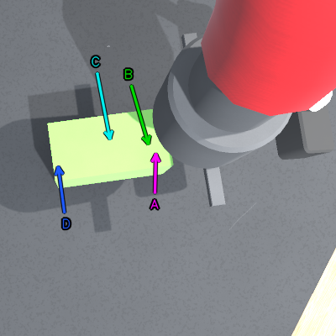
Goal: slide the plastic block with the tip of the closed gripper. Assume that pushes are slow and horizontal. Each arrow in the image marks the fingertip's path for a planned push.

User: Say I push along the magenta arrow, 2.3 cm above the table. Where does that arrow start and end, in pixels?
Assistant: From (154, 192) to (155, 154)

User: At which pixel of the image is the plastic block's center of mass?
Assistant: (108, 150)

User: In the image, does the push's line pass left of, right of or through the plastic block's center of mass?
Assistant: Right of it

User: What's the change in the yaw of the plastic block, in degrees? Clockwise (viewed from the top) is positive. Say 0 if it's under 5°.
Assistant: -25
